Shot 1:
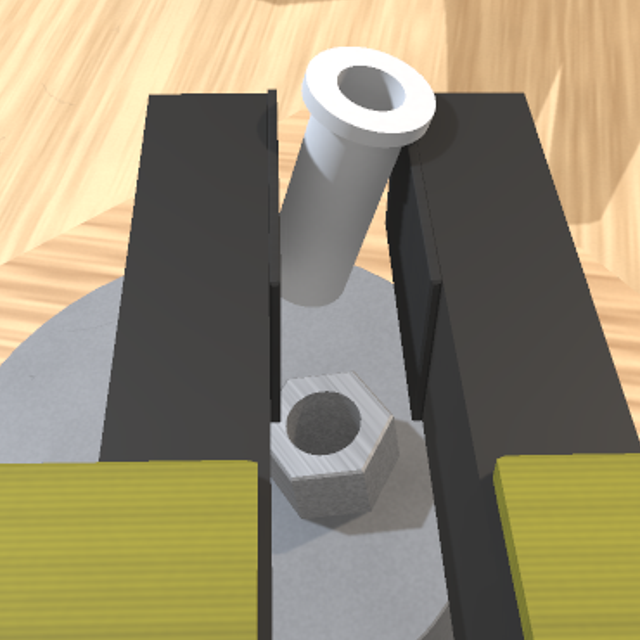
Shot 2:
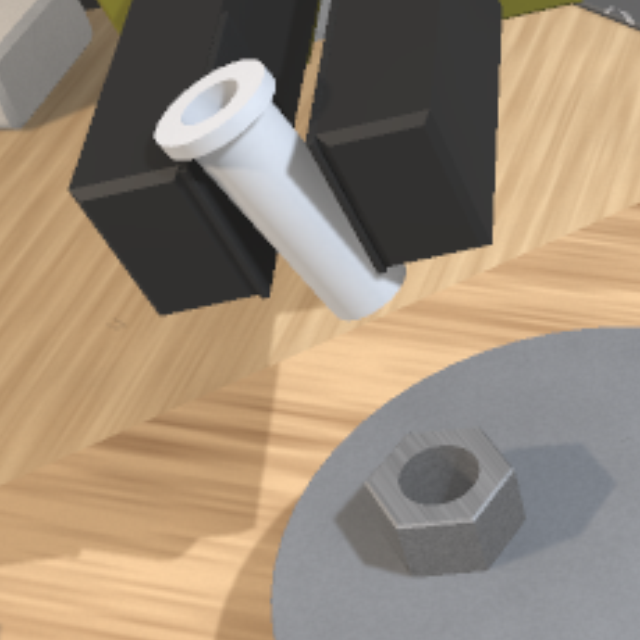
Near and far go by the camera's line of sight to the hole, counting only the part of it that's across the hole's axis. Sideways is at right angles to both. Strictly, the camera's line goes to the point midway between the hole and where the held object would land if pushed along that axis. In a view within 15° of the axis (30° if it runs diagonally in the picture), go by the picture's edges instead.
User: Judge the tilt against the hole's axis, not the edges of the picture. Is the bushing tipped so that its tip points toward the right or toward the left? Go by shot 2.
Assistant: Its tip points toward the right.
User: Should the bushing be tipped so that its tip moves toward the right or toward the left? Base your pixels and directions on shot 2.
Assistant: Its tip should move toward the left.
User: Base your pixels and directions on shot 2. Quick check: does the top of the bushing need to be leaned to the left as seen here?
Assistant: No.
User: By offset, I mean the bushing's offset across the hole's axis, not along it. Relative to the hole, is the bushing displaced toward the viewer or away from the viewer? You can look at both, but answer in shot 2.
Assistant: Away from the viewer
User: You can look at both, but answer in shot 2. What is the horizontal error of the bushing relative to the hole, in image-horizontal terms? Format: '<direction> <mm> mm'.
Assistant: left 1.8 mm
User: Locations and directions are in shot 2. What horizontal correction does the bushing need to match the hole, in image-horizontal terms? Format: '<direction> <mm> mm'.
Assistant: right 1.8 mm
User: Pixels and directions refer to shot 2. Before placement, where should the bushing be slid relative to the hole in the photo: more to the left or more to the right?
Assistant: It should be slid more to the right.
